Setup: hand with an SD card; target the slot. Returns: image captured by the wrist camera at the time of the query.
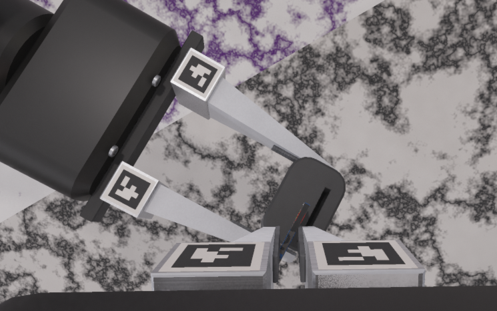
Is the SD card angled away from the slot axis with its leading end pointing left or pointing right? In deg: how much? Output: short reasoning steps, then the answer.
Leading end at [290, 233]
30 mm back along its center line: [289, 236]
If it were straight, that would be at [299, 231]
The difference has a component of 9.0 px left
At about 3.08 px/mm, that's 9.0 / 3.08 = 2.9 mm
Its tail end leans asin(2.9 / 30) = 6° that way, so its leading end points right
=> Right, 6 degrees
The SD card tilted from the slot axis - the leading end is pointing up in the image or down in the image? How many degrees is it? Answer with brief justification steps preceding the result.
Leading end at [290, 233]
30 mm back along its center line: [289, 236]
If it were straight, that would be at [299, 231]
The difference has a component of 4.8 px down in the image
At about 3.12 px/mm, that's 4.8 / 3.12 = 1.5 mm
Its tail end leans asin(1.5 / 30) = 3° that way, so its leading end points up in the image
=> Up, 3 degrees
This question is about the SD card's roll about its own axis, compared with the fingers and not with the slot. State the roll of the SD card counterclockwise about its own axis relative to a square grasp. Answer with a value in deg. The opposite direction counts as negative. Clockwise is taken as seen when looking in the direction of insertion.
-29
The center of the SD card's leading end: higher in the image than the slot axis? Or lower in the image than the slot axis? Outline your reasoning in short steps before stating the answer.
Leading end at [290, 233], slot at [314, 215]
Gap along the axis ≈ 3.4 mm
Pushed straight in, it lands at [290, 233]
Its miss has a component of 17.9 px down in the image
Scale that way ≈ 2.53 px/mm
Offset = 17.9 / 2.53 = 7.1 mm
=> Lower
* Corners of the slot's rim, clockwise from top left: [325, 187], [330, 190], [302, 244], [297, 241]
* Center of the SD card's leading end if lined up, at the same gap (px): [315, 215]
